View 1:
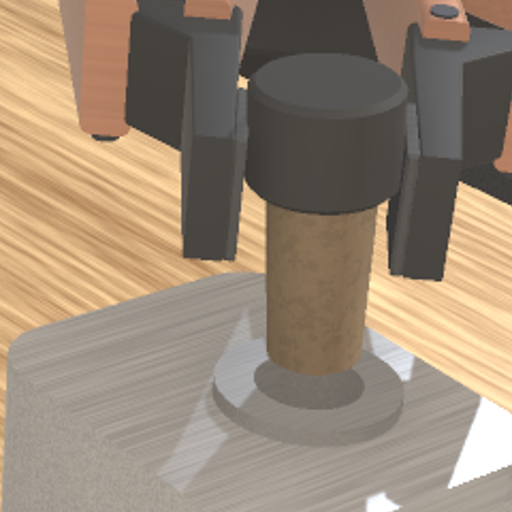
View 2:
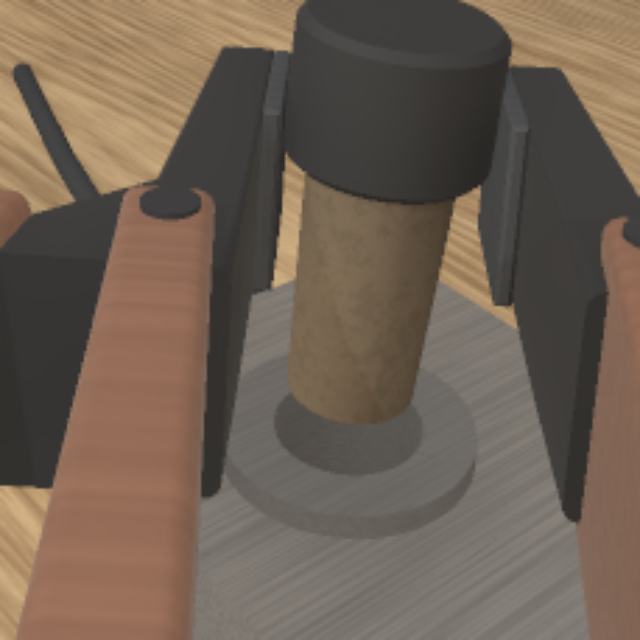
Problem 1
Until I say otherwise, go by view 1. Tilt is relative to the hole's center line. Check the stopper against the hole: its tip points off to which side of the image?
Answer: Right
